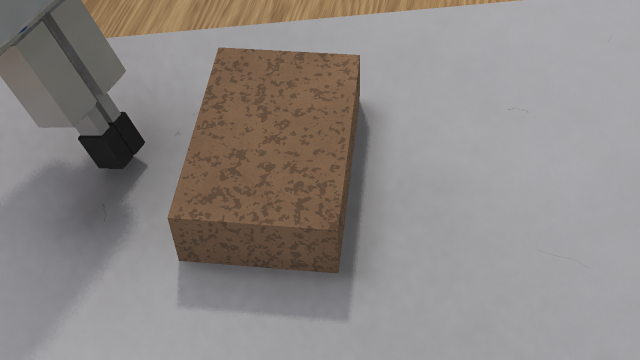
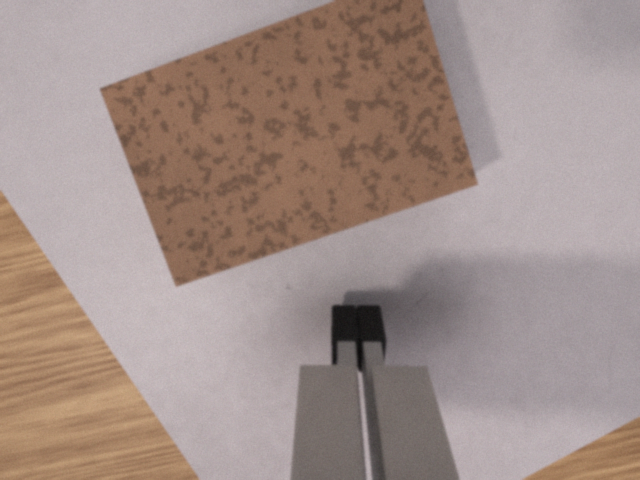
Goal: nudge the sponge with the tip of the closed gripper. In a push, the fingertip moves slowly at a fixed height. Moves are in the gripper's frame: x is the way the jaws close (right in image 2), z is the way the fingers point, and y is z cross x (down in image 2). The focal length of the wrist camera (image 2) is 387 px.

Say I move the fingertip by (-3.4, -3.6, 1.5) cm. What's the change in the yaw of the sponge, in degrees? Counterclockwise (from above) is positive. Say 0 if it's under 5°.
-19
